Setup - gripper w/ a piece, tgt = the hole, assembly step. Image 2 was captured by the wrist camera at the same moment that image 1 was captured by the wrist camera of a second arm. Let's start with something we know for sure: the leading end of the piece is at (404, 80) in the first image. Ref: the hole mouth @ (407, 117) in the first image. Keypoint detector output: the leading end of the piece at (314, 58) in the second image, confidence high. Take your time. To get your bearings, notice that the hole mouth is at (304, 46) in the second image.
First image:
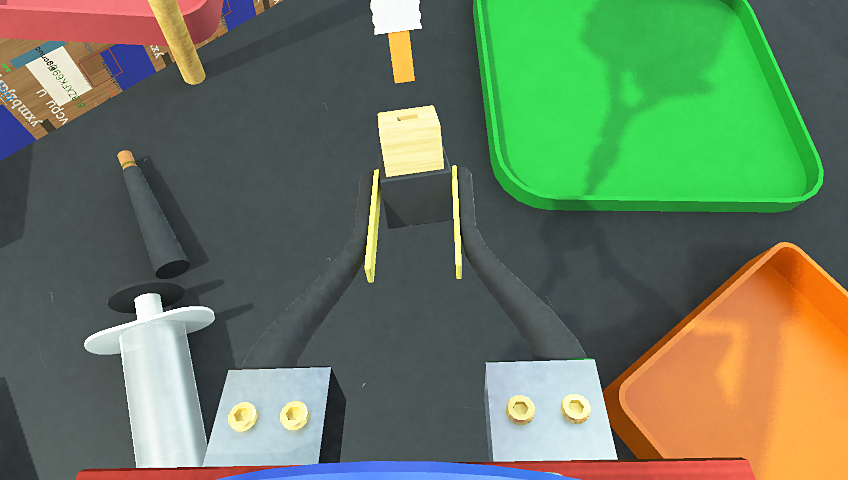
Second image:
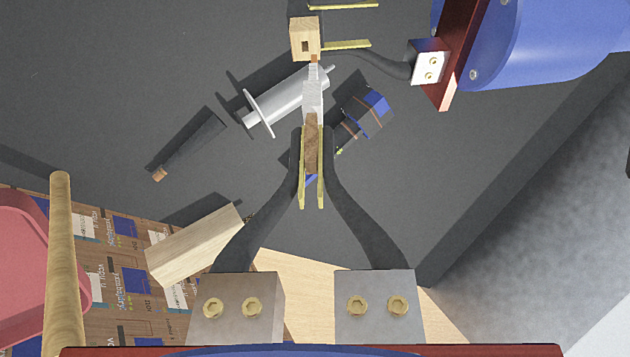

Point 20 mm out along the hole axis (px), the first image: (395, 21)
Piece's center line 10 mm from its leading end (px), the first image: (397, 29)
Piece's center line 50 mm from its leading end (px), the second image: (311, 155)
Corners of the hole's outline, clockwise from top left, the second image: (300, 41), (307, 40), (308, 51), (302, 51)
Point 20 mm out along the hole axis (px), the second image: (303, 76)
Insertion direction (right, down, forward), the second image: [0.02, -0.76, 0.65]
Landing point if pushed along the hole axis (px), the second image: (314, 45)
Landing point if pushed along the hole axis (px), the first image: (410, 124)
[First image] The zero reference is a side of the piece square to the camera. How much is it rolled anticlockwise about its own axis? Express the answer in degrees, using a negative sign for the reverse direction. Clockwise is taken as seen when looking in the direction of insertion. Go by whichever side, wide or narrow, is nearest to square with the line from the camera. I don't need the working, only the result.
2
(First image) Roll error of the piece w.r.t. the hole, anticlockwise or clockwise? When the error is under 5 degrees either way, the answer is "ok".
ok
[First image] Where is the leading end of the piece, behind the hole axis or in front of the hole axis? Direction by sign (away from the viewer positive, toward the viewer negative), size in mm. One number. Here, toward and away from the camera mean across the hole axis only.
-4
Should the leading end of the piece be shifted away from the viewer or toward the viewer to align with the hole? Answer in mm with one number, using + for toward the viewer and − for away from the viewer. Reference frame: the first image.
-4
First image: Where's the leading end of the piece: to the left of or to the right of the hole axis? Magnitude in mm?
0 mm
